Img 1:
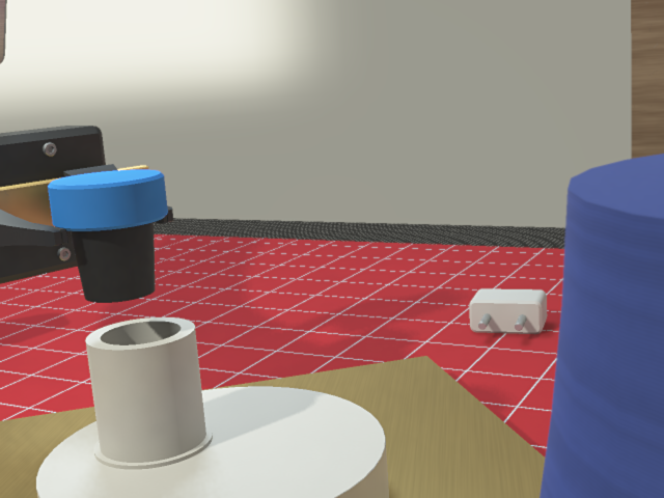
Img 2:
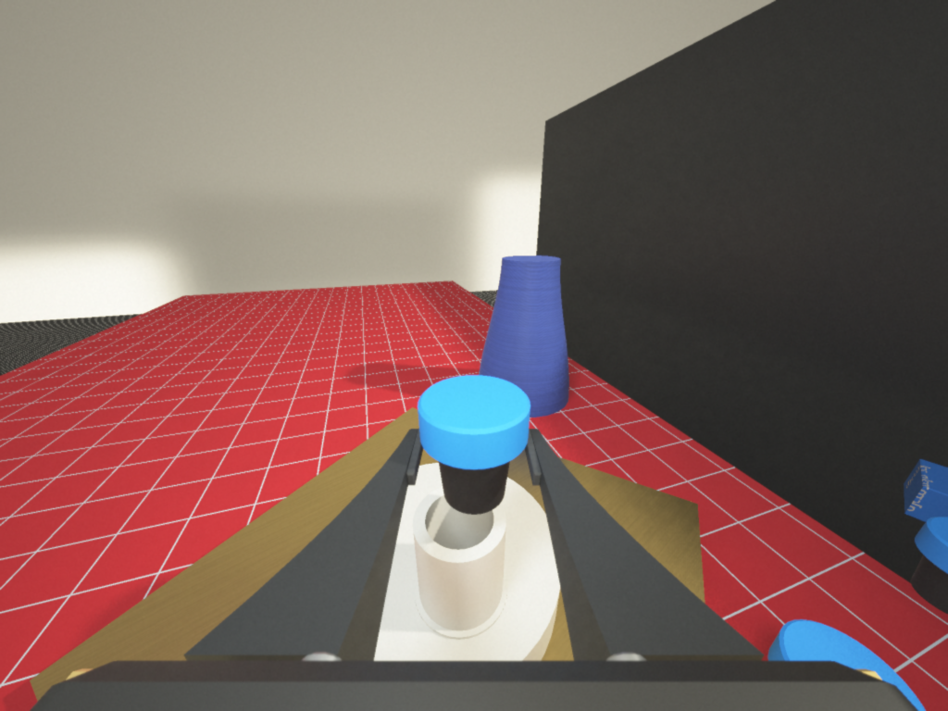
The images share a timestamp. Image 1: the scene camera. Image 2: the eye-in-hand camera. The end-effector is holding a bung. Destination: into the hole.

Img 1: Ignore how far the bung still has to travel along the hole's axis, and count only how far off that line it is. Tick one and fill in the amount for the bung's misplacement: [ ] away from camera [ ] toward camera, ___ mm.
Toward camera, 2.3 mm
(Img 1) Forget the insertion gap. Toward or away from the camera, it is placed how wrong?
Too much toward the camera
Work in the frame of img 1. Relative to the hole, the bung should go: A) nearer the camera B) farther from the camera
B
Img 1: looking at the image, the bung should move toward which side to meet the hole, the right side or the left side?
the right side
